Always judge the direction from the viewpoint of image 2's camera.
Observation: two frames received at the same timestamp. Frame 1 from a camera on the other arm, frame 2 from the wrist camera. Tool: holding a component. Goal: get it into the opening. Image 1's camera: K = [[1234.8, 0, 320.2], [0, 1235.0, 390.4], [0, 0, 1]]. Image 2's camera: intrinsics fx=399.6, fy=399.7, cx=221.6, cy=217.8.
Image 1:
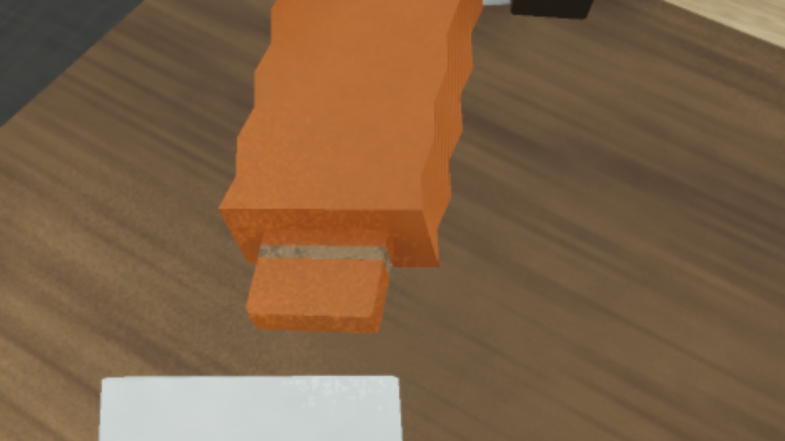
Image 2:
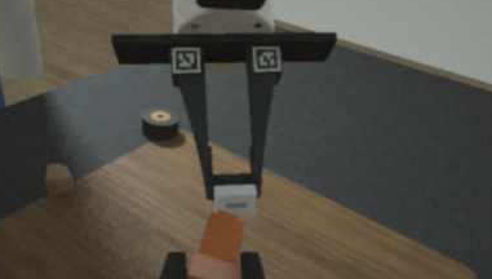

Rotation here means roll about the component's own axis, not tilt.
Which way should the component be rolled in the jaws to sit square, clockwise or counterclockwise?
Counterclockwise
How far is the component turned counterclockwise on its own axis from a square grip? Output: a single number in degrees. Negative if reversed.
-18
